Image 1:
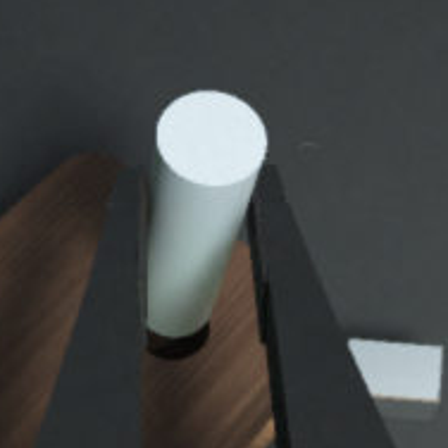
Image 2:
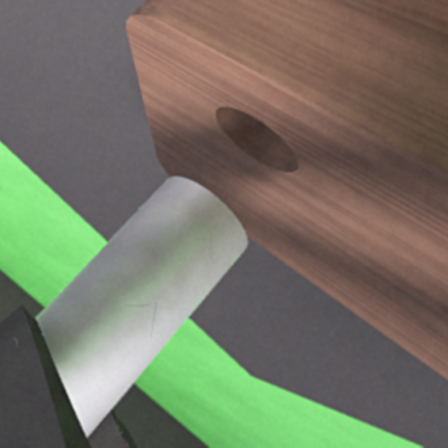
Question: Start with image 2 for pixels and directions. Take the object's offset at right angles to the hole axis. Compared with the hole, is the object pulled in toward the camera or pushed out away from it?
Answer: Pulled in

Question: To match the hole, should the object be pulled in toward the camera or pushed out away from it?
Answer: Pushed out

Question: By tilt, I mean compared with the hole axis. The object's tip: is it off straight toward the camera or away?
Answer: Away, by 9°.

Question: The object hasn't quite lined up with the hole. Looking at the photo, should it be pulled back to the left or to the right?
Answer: It should be pulled back to the left.

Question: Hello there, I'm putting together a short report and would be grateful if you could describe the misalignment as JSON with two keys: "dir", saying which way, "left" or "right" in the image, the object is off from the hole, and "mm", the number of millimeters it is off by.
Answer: {"dir": "right", "mm": 1.7}

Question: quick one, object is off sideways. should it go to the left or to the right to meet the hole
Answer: to the left
